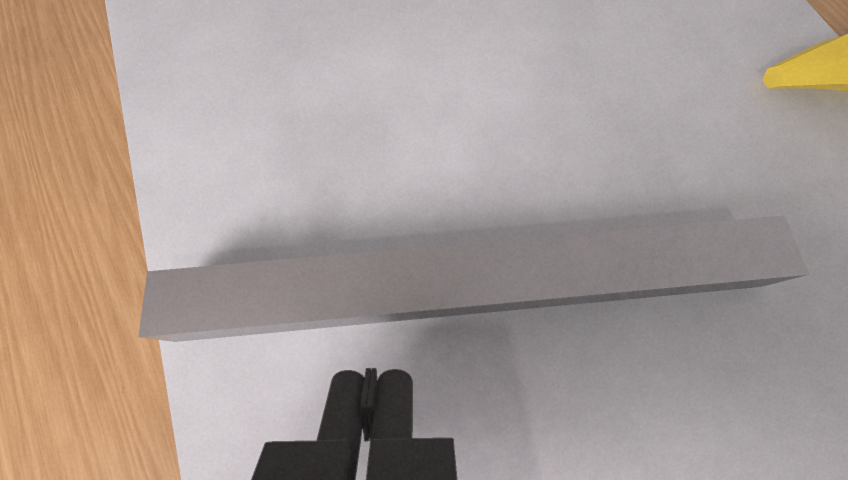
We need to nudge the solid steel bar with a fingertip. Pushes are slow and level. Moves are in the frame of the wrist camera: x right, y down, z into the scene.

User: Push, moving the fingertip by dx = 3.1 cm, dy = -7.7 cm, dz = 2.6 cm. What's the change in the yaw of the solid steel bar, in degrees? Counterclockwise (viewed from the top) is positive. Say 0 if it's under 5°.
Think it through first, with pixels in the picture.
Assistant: The push goes from [372, 384] to [459, 168].
In the picture, it goes mostly up.
The center of mass is at [475, 279].
The push's line passes left of the center of mass.
Pushing up, left of the center of mass, turns it clockwise.
Answer: -27

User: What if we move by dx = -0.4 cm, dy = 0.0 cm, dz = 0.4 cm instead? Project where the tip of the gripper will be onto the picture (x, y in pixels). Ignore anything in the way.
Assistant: [362, 380]
